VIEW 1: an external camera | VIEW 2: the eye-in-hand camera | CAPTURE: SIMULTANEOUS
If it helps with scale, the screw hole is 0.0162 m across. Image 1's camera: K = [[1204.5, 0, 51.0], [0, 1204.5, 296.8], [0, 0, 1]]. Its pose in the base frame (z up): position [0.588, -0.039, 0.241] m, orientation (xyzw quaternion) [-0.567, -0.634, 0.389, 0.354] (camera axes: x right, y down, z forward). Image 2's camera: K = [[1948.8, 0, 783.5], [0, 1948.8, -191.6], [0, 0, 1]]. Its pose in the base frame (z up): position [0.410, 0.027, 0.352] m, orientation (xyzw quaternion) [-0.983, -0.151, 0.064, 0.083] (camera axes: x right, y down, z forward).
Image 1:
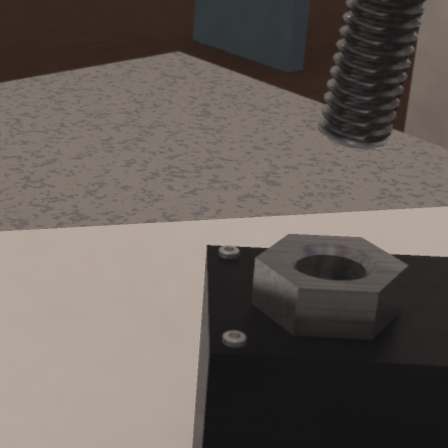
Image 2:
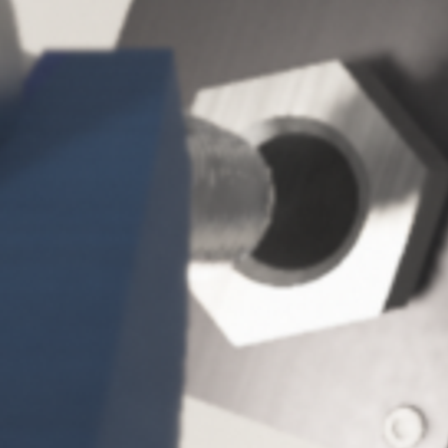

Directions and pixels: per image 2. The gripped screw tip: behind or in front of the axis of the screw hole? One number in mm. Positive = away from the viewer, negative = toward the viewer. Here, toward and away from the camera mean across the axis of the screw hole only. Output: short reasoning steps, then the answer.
Image 2: tip at [198, 201], screw hole at [287, 201]
Image 1: tip at [352, 135], screw hole at [331, 261]
Let g be the gap along the axis, d the offset away from image 2's camera, and s the offset downward in image 2
s ≈ -0.3 mm
In image 2 it looks 8.7 mm out along the axis: 0.34 g + 0.94 d = 8.7
In image 1 it looks 27.5 mm out along the axis: 0.91 g + 0.36 d - 0.2 s = 27.5
Solving: g = 30.9 mm, d = -1.9 mm
Answer: -1.9
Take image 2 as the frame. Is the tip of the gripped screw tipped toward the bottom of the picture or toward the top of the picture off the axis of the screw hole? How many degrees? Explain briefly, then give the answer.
Tip at [198, 201]
10 mm back along its center line: [169, 194]
If it were straight, that would be at [158, 202]
The difference has a component of 8.1 px toward the top of the picture
At about 10.5 px/mm, that's 8.1 / 10.5 = 0.8 mm
Its tail end leans asin(0.8 / 10) = 5° that way, so its tip points toward the bottom of the picture
Answer: 5° down
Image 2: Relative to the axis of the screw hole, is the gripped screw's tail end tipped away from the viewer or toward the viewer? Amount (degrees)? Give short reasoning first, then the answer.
If it were straight, the gripped screw would be seen about 22° from end-on
It's seen about 17° from end-on
Its tail end leans 22 - 17 = 5° toward the viewer, so its tip points away from the viewer
Answer: 5° toward
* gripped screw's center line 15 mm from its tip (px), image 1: [369, 69]
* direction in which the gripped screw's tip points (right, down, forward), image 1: [-0.11, 0.85, 0.52]
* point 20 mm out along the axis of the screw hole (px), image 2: [222, 203]
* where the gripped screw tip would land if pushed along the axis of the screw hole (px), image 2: [301, 197]
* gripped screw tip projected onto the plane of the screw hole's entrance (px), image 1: [336, 264]
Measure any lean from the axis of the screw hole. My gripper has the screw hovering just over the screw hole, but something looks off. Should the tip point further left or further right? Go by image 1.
Further right.
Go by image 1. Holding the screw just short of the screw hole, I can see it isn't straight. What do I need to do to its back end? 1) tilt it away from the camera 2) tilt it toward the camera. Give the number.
1
